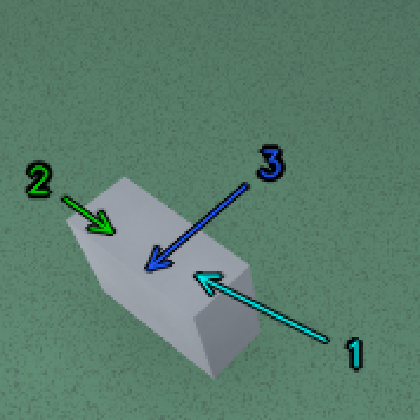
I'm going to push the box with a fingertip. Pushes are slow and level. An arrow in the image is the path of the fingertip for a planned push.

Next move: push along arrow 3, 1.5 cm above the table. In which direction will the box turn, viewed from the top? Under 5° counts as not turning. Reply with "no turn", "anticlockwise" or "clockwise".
anticlockwise
